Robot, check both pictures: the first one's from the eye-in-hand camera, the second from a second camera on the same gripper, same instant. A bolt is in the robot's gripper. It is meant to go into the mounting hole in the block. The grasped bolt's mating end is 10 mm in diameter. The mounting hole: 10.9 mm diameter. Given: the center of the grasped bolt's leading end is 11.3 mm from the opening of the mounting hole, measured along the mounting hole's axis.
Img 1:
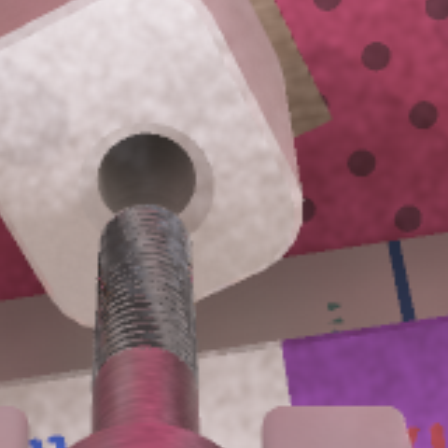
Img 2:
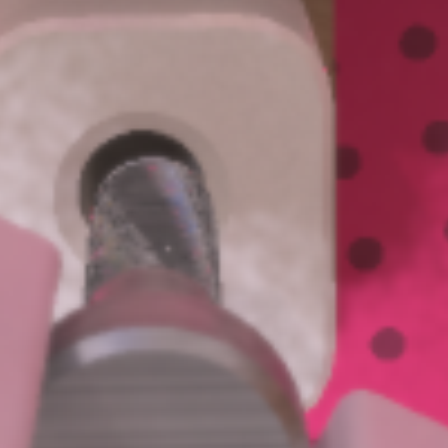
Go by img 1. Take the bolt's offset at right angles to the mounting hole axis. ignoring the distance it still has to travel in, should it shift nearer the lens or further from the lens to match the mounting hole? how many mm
nearer the lens, 2 mm

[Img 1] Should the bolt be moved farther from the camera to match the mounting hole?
No

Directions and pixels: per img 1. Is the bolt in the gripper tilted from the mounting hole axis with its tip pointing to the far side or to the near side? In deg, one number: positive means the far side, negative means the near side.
1

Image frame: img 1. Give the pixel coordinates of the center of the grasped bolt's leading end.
(145, 245)

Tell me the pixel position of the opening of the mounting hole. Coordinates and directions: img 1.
(146, 187)

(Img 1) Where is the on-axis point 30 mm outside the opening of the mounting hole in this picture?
(146, 313)

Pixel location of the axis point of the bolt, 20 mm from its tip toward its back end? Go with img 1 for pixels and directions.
(145, 332)

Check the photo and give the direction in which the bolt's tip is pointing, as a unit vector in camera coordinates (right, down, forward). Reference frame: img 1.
[0.00, -0.55, 0.84]

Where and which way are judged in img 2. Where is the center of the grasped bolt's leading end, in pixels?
(153, 215)

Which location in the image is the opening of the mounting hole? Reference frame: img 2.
(142, 198)

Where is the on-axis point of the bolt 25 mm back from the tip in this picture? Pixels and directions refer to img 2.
(152, 303)

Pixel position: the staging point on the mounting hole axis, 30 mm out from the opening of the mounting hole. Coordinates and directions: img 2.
(143, 293)

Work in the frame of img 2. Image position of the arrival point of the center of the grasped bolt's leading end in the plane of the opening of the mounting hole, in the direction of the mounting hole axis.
(152, 183)

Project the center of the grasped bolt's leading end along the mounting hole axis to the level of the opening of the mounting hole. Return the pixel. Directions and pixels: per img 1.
(145, 200)
